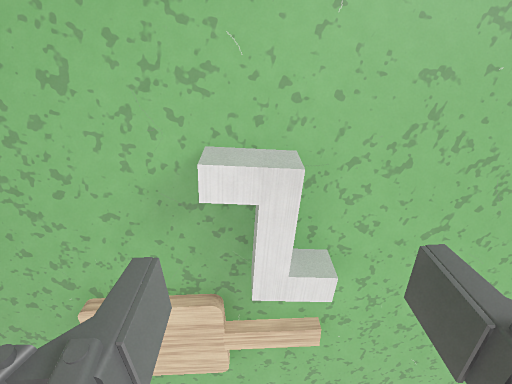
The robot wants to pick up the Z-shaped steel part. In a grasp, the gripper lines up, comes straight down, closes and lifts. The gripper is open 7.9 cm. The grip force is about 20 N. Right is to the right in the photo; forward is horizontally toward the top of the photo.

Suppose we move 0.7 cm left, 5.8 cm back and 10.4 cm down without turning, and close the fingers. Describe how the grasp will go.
It's held firmly, and lifts cleanly.

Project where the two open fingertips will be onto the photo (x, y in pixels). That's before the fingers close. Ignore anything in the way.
(204, 234) and (308, 229)

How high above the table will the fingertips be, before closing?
1.8 cm
